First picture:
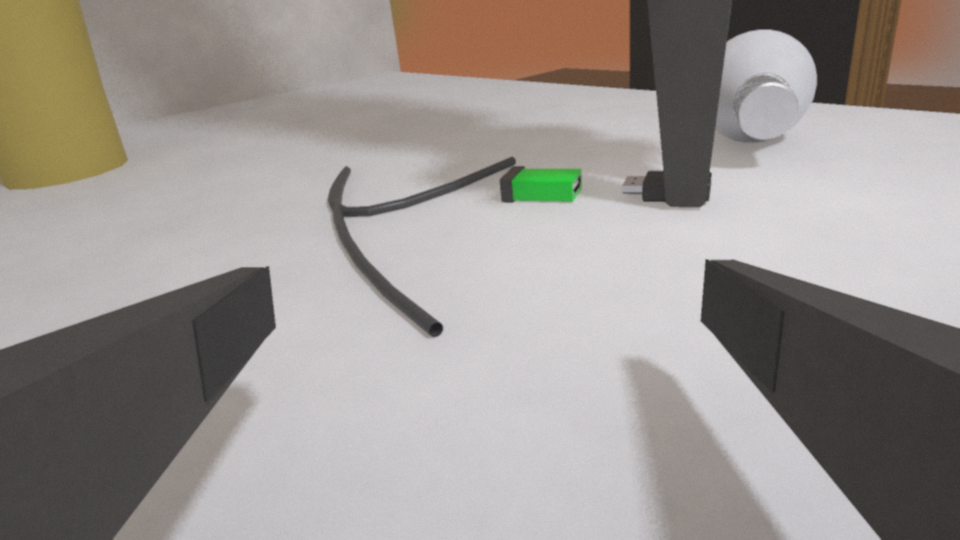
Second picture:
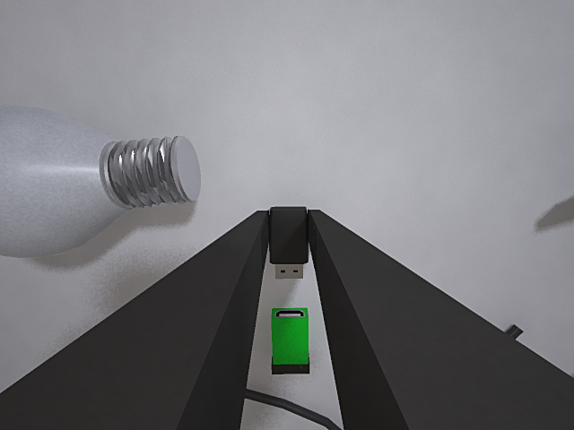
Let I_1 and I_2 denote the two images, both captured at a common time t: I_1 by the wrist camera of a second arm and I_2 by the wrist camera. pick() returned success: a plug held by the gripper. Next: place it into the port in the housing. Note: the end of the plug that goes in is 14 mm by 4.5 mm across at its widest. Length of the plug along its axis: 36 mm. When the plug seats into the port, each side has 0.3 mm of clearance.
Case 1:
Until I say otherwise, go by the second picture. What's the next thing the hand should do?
It's lined up and straight, so guide it straight in.
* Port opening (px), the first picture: (577, 184)
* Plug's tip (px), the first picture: (624, 185)
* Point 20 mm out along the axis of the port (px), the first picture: (621, 185)
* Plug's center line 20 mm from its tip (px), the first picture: (671, 186)
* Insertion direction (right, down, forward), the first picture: [-0.93, -0.07, 0.36]
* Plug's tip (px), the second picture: (289, 276)
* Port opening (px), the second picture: (289, 313)
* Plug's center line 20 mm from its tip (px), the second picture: (288, 240)
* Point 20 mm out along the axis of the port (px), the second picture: (289, 279)
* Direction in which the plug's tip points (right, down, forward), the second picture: [0.01, 0.97, 0.26]
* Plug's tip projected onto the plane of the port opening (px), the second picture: (289, 313)
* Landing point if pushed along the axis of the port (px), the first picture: (577, 185)
